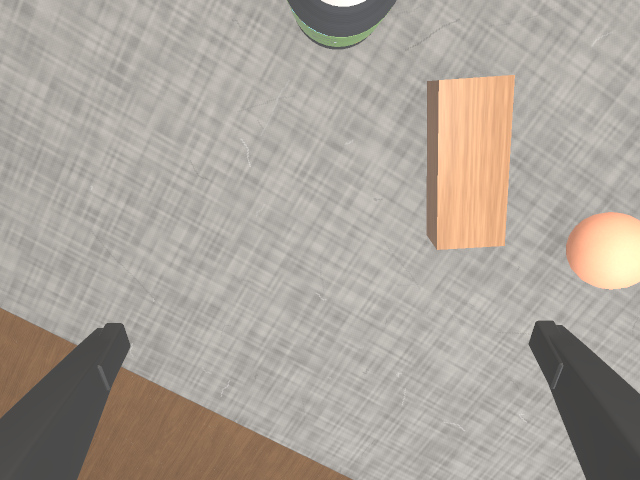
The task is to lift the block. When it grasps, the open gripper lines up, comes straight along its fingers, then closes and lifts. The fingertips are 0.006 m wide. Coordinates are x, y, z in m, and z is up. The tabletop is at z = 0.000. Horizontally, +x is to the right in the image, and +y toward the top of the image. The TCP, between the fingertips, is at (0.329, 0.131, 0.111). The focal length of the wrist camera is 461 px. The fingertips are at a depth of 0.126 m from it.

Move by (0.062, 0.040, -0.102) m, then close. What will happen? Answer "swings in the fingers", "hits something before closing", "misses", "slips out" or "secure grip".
secure grip
